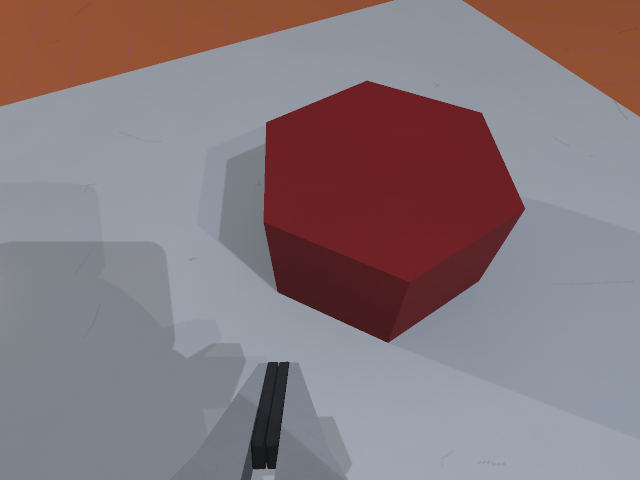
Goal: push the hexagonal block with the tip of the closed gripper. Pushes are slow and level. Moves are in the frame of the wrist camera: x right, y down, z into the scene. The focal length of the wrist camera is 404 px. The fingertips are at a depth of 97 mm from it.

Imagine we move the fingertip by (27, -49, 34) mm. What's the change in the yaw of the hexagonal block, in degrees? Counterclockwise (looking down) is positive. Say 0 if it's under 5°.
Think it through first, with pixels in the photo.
The push goes from (279, 371) to (374, 185).
In the photo, it goes mostly up.
The center of mass is at (376, 204). Projected to the push's height, it's at (381, 175).
The push's line passes through the center of mass.
Pushing up, through the center of mass, slides it with almost no turn.
Answer: 0

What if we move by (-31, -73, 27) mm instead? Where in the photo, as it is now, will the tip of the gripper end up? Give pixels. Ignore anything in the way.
(185, 103)

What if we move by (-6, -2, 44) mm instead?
(274, 323)
